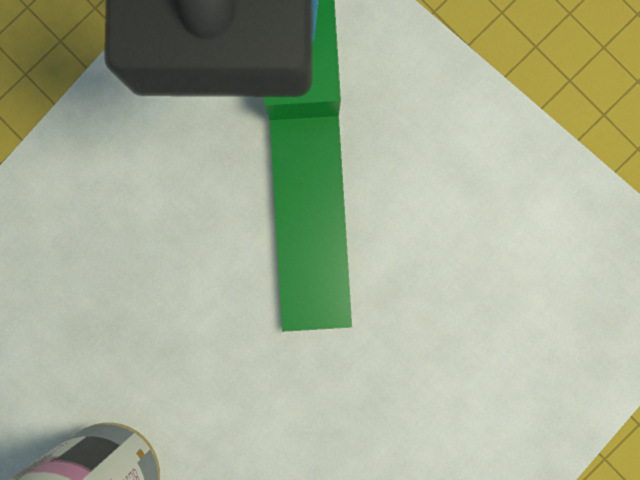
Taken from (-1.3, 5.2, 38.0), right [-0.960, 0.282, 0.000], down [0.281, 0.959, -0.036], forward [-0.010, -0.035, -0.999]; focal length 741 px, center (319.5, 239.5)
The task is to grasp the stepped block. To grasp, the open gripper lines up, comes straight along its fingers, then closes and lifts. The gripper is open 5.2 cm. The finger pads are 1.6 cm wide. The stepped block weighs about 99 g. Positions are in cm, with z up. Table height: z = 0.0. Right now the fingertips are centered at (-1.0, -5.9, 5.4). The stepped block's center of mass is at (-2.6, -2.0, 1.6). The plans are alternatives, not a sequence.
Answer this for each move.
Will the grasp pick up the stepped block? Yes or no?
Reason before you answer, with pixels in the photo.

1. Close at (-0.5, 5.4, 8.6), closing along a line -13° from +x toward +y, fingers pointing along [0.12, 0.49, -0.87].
Open fingertips: (236, 280) and (366, 274)
Their height above the table: 8.6 cm
Way in: clear.
Between the pads: nothing. They close 8.1 cm to the side of it.
Answer: No

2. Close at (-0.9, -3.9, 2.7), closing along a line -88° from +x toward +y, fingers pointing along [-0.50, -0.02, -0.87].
Open fingertips: (241, 35) and (275, 137)
Their height above the table: 2.7 cm
Way in: clear.
The fingers overlap it by 1.3 cm from their tips.
They meet a corner or a slope.
That's too steep for friction to hold.
Answer: No
